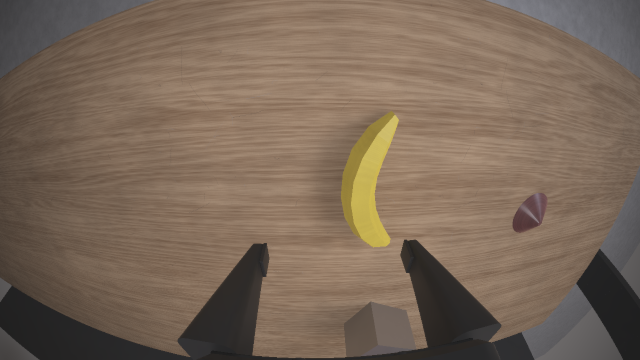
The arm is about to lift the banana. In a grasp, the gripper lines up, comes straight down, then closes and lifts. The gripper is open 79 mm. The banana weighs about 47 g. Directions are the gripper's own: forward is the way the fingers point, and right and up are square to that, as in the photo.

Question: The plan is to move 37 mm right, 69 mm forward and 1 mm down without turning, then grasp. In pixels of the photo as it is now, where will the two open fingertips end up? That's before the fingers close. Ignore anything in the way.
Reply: [327, 189] and [421, 188]

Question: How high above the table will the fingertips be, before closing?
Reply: 8 mm

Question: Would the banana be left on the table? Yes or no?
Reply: No

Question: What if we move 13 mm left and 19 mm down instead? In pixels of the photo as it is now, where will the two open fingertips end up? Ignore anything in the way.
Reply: [251, 271] and [376, 270]
